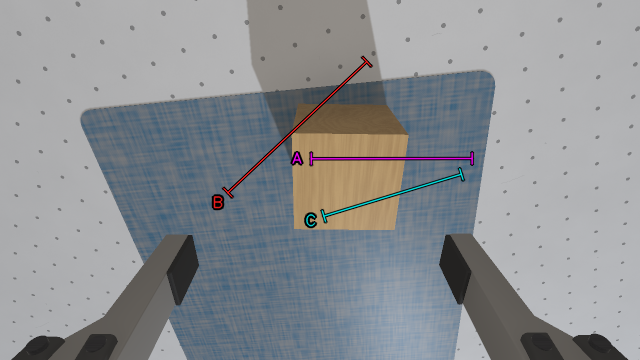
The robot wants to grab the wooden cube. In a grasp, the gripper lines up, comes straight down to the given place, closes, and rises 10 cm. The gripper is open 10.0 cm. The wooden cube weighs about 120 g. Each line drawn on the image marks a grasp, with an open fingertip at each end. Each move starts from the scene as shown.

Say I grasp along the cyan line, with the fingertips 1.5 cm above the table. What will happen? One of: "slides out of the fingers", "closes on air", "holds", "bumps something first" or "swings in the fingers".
slides out of the fingers

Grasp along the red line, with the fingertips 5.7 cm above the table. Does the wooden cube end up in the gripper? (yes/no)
no
